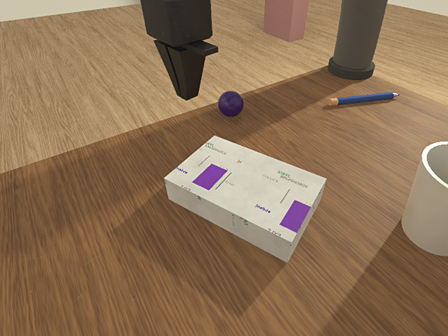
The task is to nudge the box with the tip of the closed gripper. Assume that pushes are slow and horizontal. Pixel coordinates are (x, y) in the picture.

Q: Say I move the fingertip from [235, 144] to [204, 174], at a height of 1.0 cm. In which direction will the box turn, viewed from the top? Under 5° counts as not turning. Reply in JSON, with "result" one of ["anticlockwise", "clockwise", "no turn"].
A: {"result": "anticlockwise"}
